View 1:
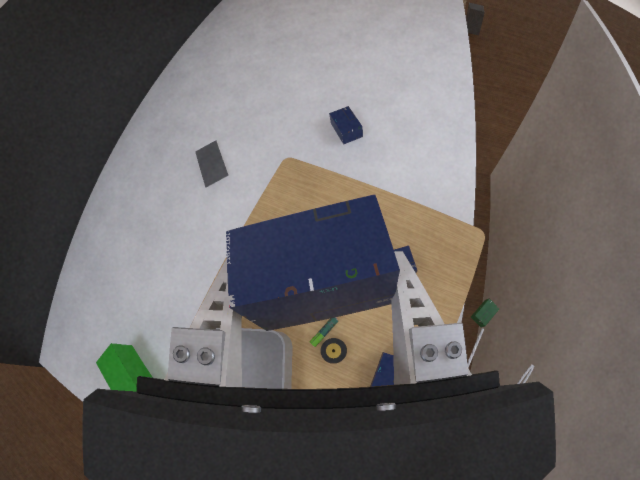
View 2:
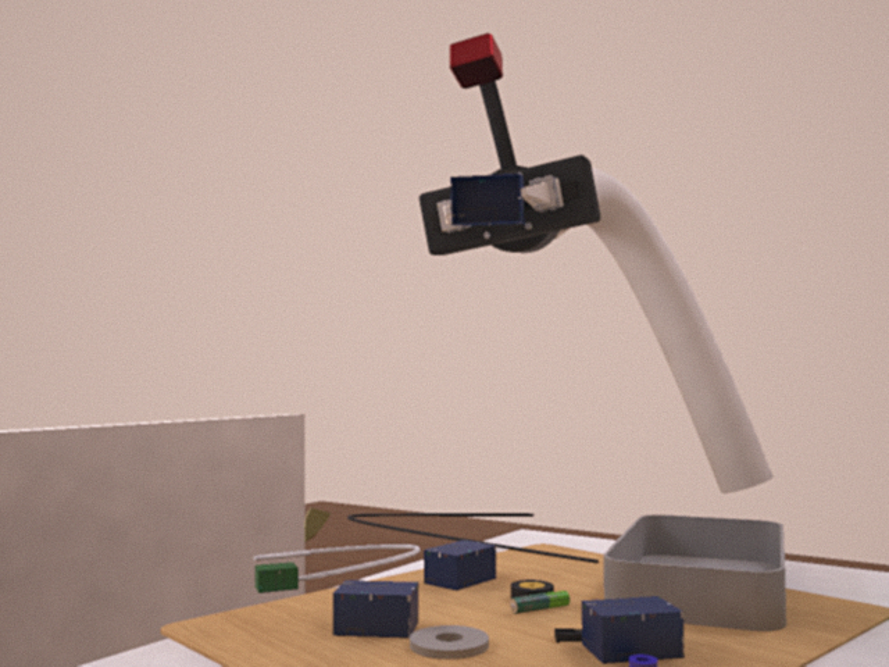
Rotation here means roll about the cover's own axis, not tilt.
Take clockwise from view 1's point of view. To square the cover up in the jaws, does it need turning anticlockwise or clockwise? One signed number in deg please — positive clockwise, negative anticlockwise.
+10
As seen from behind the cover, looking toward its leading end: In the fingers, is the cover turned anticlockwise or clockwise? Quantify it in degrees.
10 degrees anticlockwise
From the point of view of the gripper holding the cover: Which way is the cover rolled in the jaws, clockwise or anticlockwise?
anticlockwise
